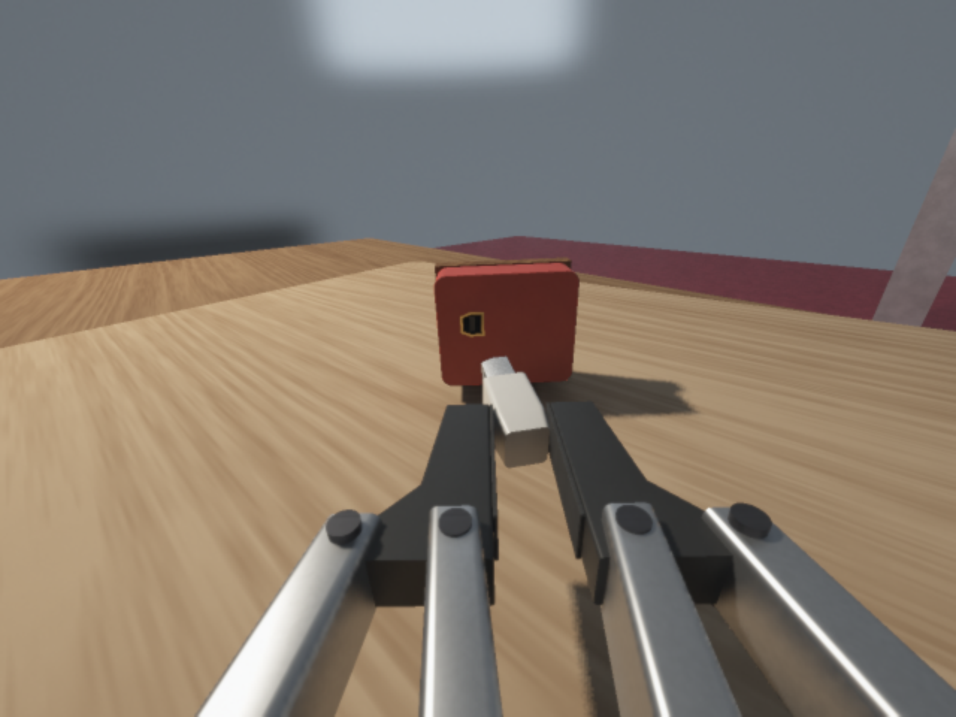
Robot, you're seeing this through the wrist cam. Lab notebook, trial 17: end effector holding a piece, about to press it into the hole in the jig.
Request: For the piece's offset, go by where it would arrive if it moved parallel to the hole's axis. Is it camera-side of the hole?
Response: Yes.

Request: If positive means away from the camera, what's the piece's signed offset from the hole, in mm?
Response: -2.7 mm

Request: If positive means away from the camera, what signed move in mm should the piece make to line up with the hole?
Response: +2.7 mm

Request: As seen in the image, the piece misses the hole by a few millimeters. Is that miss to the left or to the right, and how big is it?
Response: To the right, 6.3 mm

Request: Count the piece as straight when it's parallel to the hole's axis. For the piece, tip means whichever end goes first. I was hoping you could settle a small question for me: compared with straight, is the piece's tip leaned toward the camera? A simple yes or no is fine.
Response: Yes

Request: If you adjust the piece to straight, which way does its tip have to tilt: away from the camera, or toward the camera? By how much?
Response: Away from the camera, 6 degrees

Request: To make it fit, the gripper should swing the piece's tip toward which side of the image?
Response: Right

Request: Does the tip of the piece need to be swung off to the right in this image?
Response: Yes.
